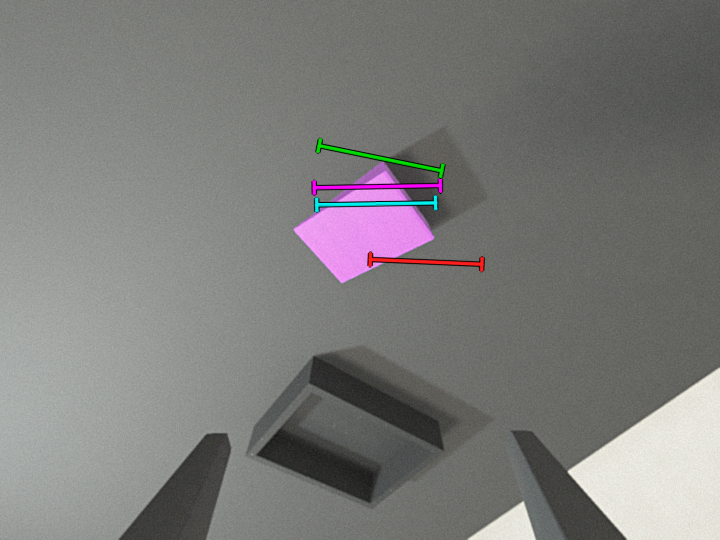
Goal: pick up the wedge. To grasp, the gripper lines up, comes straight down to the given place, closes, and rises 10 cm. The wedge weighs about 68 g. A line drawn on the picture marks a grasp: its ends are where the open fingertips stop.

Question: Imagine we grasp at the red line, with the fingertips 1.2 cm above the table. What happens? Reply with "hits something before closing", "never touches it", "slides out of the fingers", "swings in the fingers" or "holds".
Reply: hits something before closing
